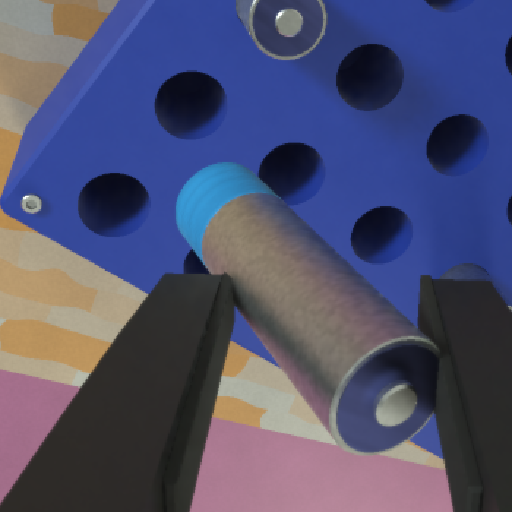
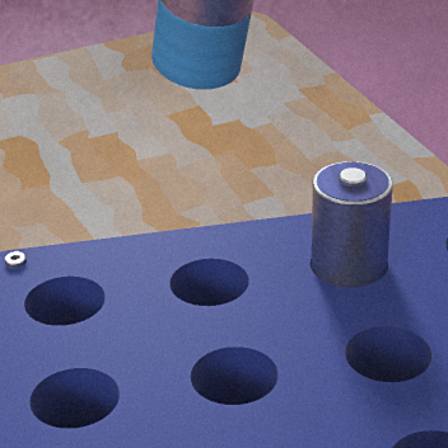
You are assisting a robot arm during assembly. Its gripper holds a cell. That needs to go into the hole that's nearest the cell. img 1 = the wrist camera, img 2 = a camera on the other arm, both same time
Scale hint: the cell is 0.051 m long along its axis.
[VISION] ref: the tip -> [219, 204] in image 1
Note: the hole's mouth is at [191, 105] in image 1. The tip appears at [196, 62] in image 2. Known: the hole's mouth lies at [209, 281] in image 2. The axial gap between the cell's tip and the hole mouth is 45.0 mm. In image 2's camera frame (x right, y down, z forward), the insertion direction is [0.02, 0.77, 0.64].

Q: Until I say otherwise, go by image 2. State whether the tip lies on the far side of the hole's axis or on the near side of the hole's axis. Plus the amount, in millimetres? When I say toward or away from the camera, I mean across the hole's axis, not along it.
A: Near side, 2 mm

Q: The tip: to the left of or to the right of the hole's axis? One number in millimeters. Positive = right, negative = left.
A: 0

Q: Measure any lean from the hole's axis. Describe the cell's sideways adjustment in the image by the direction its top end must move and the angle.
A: Left, 10°

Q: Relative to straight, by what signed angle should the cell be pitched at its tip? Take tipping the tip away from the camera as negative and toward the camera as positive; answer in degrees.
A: +11°

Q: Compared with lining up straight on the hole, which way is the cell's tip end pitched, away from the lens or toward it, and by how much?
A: Away from the lens, 11°
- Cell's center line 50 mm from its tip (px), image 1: [391, 399]
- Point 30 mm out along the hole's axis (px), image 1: [203, 160]
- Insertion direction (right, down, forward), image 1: [-0.21, -0.34, 0.92]
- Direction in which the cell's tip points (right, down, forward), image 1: [-0.46, -0.33, 0.82]
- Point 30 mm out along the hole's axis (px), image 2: [201, 139]
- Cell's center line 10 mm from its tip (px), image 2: [204, 9]
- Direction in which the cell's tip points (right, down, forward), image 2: [-0.16, 0.63, 0.76]
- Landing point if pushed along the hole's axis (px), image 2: [208, 287]
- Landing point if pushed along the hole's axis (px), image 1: [197, 112]
